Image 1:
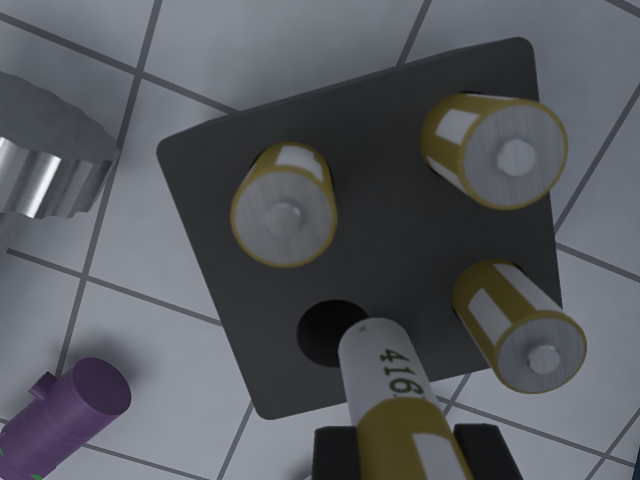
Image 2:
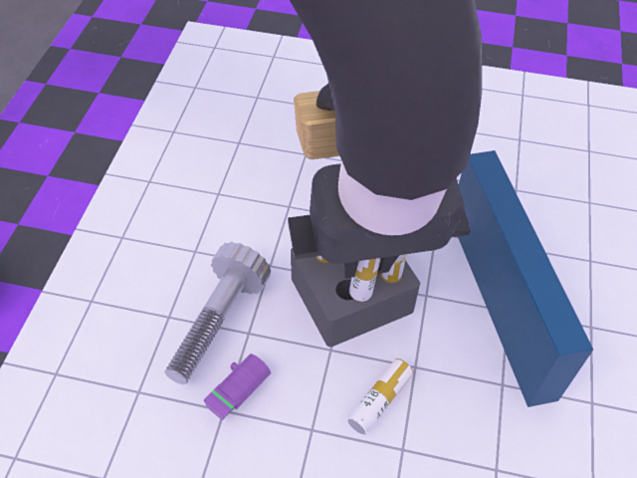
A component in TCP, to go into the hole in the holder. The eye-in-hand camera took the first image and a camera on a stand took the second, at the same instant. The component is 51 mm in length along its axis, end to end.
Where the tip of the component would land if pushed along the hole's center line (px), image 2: (360, 292)
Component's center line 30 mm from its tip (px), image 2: (366, 264)
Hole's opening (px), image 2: (347, 289)
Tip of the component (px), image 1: (374, 348)
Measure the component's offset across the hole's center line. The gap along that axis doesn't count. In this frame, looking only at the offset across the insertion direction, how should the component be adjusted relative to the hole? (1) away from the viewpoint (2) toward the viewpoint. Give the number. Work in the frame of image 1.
2
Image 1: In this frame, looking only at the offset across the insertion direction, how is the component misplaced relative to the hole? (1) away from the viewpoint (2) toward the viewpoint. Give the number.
1
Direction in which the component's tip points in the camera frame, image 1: [-0.07, -0.34, 0.94]
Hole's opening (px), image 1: (335, 334)
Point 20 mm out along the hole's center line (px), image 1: (341, 400)
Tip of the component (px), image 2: (360, 291)
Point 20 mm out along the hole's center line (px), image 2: (349, 271)
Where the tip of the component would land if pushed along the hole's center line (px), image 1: (373, 347)
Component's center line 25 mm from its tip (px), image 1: (403, 443)
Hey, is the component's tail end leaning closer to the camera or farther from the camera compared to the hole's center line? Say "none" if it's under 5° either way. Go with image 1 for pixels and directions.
none
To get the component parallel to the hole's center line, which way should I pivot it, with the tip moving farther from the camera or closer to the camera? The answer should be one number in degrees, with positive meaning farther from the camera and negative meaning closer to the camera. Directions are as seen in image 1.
1
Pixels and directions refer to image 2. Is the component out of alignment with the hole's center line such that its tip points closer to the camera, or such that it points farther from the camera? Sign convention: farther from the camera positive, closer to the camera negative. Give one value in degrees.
0
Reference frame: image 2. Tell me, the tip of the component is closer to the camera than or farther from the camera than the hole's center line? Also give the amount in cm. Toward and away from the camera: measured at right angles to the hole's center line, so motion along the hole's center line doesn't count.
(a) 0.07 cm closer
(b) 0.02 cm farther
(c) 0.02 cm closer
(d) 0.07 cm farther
a
